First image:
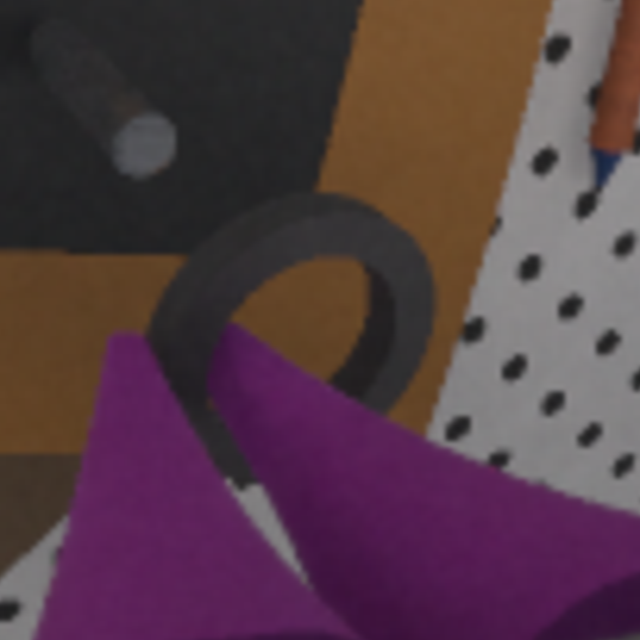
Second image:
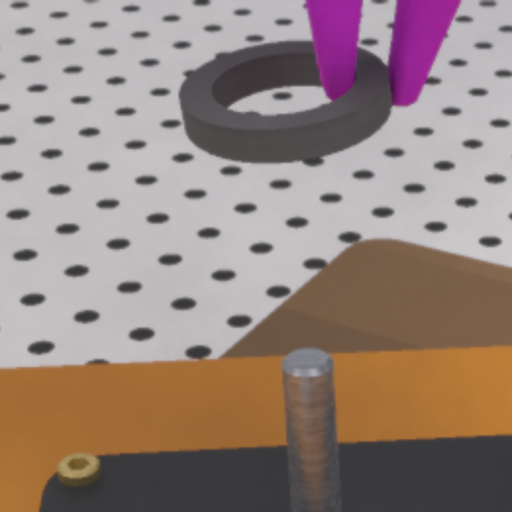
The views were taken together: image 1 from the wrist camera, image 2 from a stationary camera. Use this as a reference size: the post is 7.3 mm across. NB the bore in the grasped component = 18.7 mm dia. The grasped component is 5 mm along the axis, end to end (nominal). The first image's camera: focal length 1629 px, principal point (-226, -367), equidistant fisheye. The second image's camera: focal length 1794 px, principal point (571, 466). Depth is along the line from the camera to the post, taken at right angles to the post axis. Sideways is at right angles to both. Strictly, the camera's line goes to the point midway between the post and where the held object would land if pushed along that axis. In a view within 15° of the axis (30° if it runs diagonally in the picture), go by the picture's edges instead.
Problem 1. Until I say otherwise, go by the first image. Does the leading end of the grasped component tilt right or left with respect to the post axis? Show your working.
Leading end at (278, 327)
10 mm back along its center line: (334, 379)
If it were straight, that would be at (325, 381)
The difference has a component of 7.9 px right
At about 12.06 px/mm, that's 7.9 / 12.06 = 0.7 mm
Its tail end leans asin(0.7 / 10) = 4° that way, so its leading end points left
Final answer: Left
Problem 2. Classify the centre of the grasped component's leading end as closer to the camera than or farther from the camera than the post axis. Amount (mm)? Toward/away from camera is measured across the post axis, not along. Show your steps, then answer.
The first image: leading end at (278, 327), post at (147, 148)
The second image: leading end at (289, 116), post at (307, 358)
Let g be the gap along the axis, d the offset away from the first image's camera, and s the offset to the right in the first image
s ≈ -2.0 mm
In the first image it looks 20.3 mm out along the axis: 0.52 g + 0.86 d + 0.01 s = 20.3
In the second image it looks 31.7 mm out along the axis: 0.85 g + 0.35 d - 0.39 s = 31.7
Solving: g = 35.5 mm, d = 2.2 mm
Final answer: Farther, 2.2 mm
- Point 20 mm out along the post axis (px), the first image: (217, 226)
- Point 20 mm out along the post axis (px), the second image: (299, 232)
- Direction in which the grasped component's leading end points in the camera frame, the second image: [0.05, 0.80, 0.60]
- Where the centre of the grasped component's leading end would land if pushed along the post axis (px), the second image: (303, 347)
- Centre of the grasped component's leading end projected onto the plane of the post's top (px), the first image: (145, 175)
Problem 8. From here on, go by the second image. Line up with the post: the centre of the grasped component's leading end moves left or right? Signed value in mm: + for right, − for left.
0.4
